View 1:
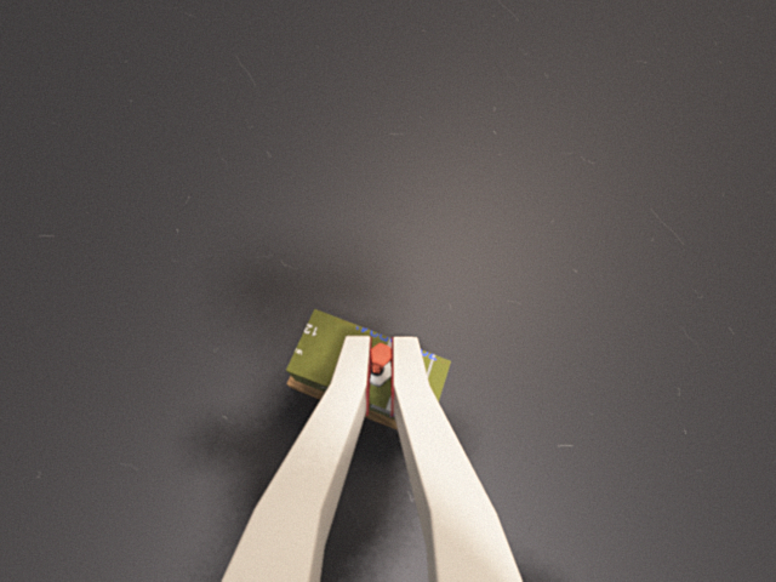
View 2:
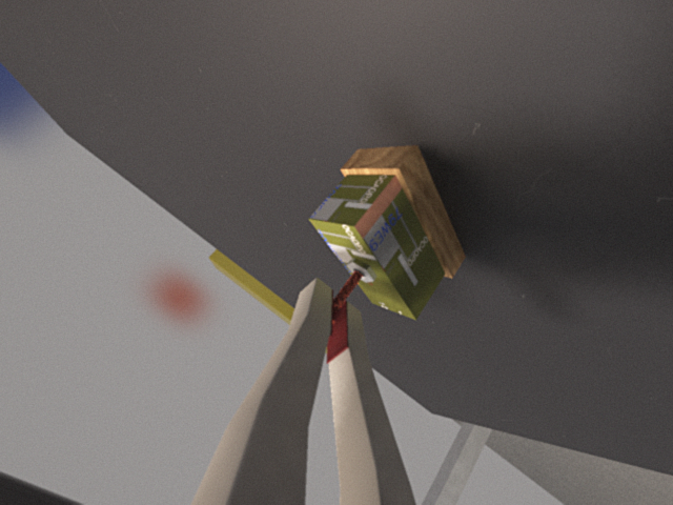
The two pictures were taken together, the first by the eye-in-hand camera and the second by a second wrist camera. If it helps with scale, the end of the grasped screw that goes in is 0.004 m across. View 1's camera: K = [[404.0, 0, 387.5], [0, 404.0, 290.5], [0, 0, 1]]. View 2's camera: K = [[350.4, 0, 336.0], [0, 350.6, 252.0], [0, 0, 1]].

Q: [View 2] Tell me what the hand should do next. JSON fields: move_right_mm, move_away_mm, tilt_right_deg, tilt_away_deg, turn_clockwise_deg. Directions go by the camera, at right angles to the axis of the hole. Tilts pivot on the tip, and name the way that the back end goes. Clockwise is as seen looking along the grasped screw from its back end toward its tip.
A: {"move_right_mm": 0.1, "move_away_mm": -0.3, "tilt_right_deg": 0, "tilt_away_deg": 0, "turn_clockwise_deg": 0}
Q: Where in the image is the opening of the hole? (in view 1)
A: (376, 368)
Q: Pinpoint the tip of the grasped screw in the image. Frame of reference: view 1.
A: (376, 367)
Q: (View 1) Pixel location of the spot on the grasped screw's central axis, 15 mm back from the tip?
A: (379, 359)
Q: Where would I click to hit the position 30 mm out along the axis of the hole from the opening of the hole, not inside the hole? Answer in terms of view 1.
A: (383, 350)
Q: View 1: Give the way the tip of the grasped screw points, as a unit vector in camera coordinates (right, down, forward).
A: [-0.09, 0.35, 0.93]
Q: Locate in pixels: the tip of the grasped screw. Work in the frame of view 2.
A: (358, 273)
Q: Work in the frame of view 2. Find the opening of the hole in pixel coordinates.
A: (359, 273)
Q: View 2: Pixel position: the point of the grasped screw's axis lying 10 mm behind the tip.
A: (343, 294)
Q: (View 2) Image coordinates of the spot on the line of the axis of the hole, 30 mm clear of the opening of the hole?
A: (311, 337)
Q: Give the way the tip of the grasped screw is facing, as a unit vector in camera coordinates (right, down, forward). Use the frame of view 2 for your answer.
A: [0.58, -0.74, 0.34]
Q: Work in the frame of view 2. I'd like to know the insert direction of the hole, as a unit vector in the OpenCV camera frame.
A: [0.58, -0.74, 0.34]
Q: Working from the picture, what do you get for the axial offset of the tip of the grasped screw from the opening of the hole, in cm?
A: 0.02
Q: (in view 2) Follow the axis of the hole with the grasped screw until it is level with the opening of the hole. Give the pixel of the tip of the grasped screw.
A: (358, 273)
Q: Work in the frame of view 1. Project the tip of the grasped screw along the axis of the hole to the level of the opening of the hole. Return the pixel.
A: (376, 367)
